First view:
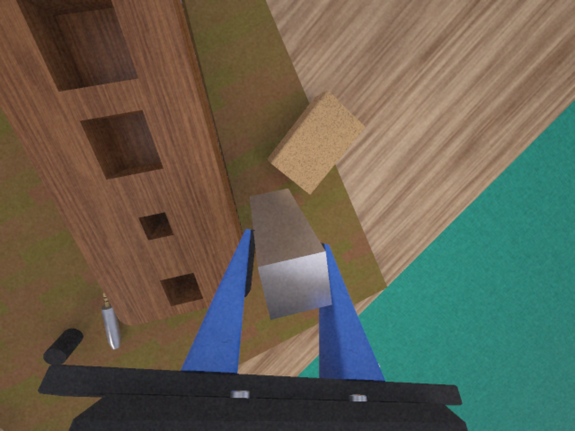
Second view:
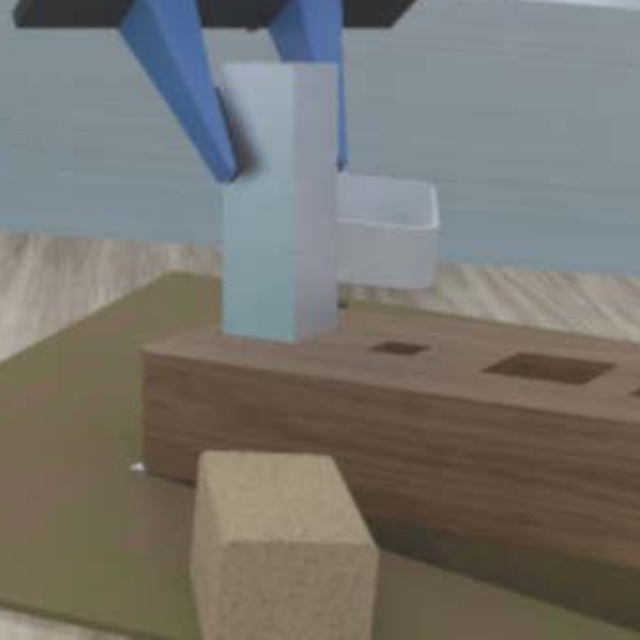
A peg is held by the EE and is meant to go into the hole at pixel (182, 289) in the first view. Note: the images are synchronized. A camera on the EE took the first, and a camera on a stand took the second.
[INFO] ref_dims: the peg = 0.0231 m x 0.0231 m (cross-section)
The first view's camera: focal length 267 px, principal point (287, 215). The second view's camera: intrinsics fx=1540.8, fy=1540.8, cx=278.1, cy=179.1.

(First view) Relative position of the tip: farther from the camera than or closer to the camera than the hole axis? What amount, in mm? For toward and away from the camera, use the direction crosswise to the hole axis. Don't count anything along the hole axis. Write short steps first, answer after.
The first view: tip at (272, 210), hole at (182, 289)
The second view: tip at (280, 331), hole at (264, 330)
Let g be the gap along the axis, d the offset away from the first view's camera, and s the offset to the right in the first view
s ≈ 52.0 mm
In the first view it looks -54.3 mm out along the axis: 0.62 g + 0.77 d - 0.16 s = -54.3
In the second view it looks 0.0 mm out along the axis: 0.98 g + 0.16 d - 0.12 s = 0.0
Solving: g = 18.6 mm, d = -74.7 mm
So: closer, 74.7 mm

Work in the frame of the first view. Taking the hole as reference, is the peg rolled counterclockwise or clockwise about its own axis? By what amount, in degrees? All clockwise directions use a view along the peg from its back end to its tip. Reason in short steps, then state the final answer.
Across its tip, its midline runs from (253, 214) to (291, 206)
Matched to the hole, that would run from (253, 214) to (291, 206)
So it's rolled about 0°
So: 0°

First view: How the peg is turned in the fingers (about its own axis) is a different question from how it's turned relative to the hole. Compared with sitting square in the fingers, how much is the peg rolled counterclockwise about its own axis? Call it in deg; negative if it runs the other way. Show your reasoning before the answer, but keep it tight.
Across its tip, its midline runs from (253, 214) to (291, 206)
Square in the fingers, that would run from (253, 206) to (290, 214)
So it's rolled about 26° counterclockwise
So: 26

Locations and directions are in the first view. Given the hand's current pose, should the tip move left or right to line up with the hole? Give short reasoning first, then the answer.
Tip at (272, 210), hole at (182, 289)
Gap along the axis ≈ 18.8 mm
Pushed straight in, it lands at (269, 200)
Its miss has a component of 77.0 px right
Scale that way ≈ 1.48 px/mm
Offset = 77.0 / 1.48 = 52.0 mm
So: left

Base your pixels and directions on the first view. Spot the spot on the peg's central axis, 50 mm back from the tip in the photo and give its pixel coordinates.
(285, 251)

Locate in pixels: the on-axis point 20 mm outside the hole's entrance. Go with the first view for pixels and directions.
(176, 309)

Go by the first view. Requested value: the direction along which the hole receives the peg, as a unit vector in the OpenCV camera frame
[-0.17, -0.37, 0.91]

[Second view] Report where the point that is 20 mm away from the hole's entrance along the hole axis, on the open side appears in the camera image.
(264, 272)

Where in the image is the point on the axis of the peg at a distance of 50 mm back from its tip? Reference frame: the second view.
(280, 152)

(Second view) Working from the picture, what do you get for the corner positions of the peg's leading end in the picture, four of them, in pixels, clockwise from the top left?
(222, 333), (268, 319), (336, 328), (293, 343)

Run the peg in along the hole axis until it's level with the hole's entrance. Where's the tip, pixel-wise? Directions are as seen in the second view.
(280, 396)

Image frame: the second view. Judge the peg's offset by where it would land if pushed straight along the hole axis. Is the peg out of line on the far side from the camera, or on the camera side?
On the camera side, 91.1 mm.
